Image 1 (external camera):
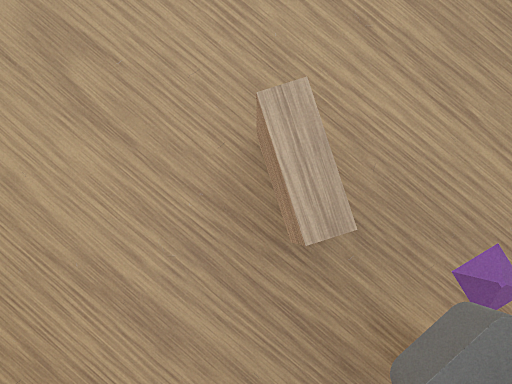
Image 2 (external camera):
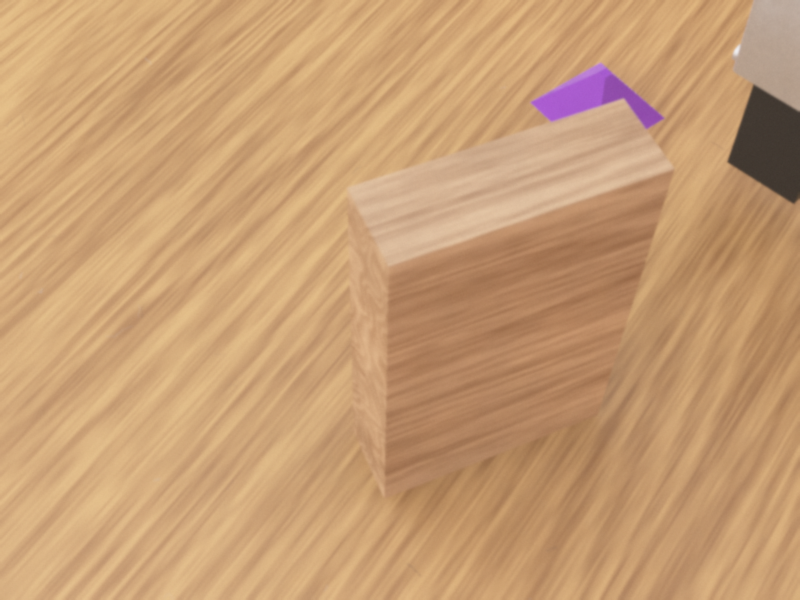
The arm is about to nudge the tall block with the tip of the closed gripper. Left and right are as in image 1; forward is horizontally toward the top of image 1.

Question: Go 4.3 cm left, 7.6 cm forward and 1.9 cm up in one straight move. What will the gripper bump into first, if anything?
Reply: The tall block
